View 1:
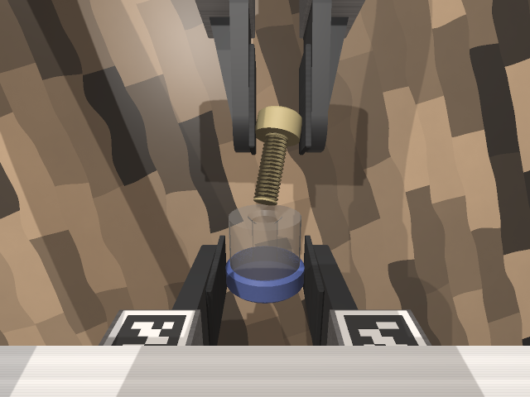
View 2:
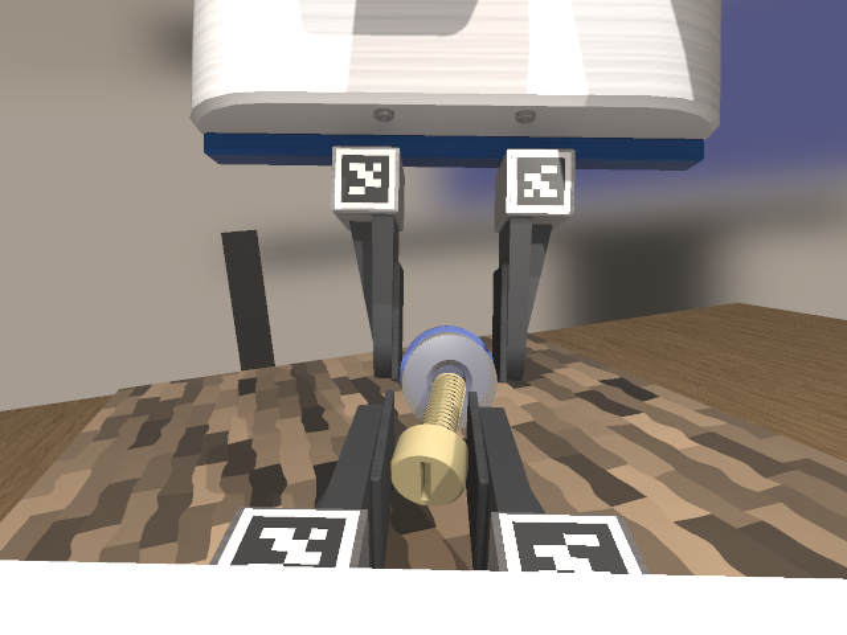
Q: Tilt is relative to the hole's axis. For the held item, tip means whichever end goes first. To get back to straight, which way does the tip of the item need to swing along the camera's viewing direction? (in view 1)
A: Away from the camera

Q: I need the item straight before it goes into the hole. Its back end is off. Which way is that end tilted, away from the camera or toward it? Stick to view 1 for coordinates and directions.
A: Away from the camera.

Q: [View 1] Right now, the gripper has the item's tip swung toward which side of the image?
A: Left

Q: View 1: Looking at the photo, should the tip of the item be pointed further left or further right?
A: It should be pointed further right.

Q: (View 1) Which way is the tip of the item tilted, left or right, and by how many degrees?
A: Left, 10 degrees
